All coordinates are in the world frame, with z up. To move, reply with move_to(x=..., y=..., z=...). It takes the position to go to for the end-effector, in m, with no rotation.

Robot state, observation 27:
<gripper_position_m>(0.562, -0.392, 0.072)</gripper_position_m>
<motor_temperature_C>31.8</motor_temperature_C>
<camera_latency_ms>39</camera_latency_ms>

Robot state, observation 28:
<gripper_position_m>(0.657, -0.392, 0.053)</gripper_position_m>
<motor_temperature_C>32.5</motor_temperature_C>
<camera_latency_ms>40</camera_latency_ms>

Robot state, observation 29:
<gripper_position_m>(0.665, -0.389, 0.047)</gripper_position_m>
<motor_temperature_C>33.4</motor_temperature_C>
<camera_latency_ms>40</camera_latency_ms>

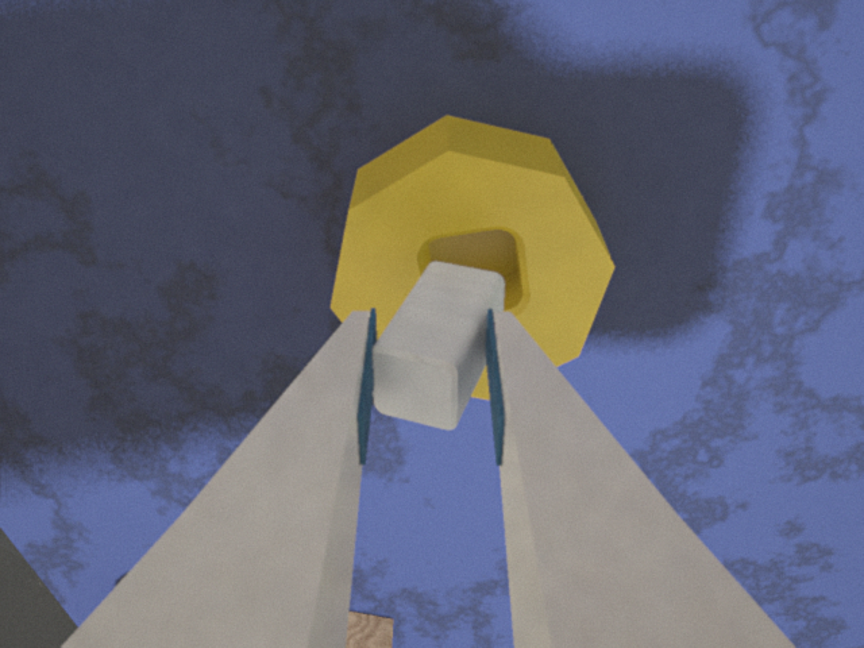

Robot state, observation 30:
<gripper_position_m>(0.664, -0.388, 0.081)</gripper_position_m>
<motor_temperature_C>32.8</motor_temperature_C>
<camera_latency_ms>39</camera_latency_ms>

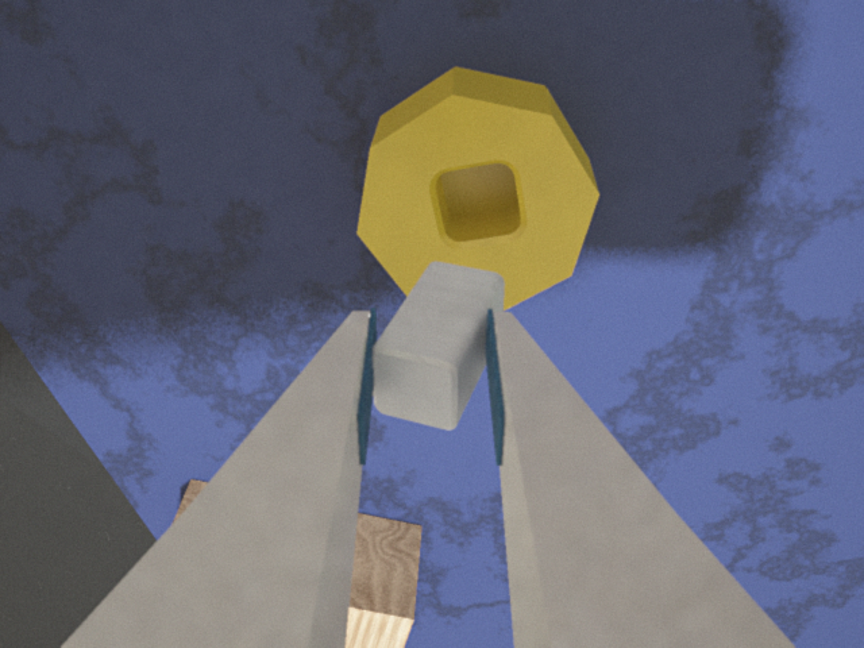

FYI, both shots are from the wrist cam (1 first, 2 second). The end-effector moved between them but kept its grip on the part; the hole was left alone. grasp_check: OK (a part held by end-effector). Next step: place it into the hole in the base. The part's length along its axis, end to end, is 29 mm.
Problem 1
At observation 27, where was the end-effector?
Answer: (0.562, -0.392, 0.072)
